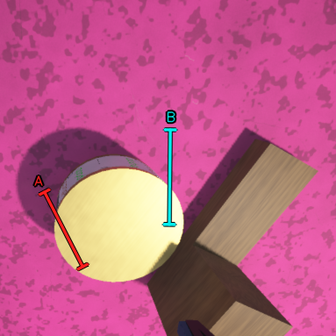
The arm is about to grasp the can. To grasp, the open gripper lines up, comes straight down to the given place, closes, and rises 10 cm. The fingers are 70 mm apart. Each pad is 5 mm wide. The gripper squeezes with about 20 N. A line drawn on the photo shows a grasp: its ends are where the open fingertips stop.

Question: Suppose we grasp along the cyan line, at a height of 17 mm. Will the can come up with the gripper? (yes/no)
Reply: no
